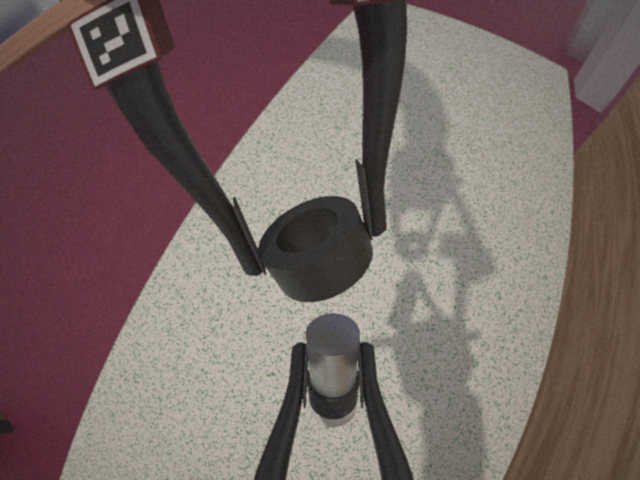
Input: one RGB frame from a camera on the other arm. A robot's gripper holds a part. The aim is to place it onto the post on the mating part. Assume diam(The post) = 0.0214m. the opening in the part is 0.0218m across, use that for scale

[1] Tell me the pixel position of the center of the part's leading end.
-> (324, 262)

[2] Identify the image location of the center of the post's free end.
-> (332, 333)

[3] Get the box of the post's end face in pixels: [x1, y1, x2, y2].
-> [305, 313, 360, 355]

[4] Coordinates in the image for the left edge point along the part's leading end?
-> (279, 275)

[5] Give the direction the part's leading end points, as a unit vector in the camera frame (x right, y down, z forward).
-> [0.37, 0.73, 0.57]

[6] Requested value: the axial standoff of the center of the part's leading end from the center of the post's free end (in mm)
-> 29

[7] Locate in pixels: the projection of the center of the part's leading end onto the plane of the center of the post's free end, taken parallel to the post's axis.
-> (326, 315)

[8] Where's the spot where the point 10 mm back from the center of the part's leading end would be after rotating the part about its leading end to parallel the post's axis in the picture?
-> (323, 239)

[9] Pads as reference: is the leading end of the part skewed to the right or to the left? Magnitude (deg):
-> 10.0° right

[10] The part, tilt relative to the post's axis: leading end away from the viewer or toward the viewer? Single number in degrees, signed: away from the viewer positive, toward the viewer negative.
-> 2.3

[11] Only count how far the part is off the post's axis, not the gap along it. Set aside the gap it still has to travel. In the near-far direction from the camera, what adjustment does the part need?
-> Move it nearer the camera.

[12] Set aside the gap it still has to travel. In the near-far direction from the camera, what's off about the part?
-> It's too far from the camera.

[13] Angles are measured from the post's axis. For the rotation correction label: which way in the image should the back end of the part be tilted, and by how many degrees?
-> Right, 20.9°

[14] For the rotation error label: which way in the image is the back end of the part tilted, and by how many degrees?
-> Left, 20.9°
